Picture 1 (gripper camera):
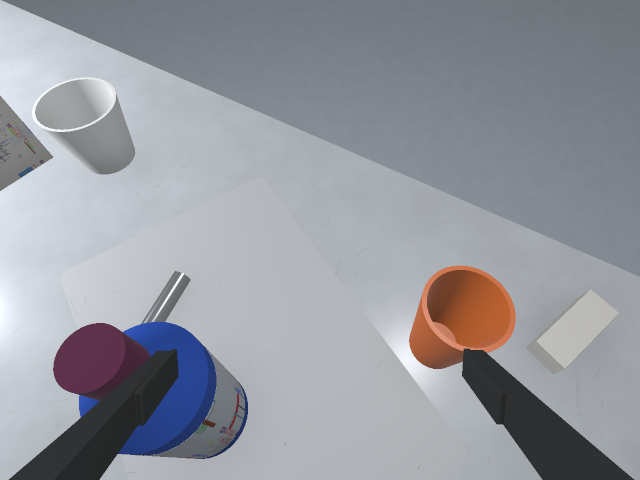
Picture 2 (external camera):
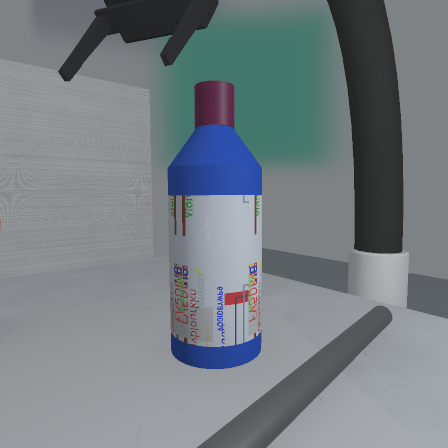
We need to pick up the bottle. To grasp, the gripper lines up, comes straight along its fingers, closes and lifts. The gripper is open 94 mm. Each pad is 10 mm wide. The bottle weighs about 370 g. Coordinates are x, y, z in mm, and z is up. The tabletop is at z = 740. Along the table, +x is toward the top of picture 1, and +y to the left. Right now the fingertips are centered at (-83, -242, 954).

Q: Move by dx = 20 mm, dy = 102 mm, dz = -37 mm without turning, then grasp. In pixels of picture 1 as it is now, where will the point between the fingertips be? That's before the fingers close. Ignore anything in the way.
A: (88, 335)

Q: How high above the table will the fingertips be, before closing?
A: 177 mm

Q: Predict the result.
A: It's held firmly, and lifts cleanly.

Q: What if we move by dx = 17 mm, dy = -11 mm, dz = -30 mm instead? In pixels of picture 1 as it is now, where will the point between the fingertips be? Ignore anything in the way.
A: (346, 337)

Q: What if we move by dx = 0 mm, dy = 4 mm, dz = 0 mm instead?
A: (309, 362)
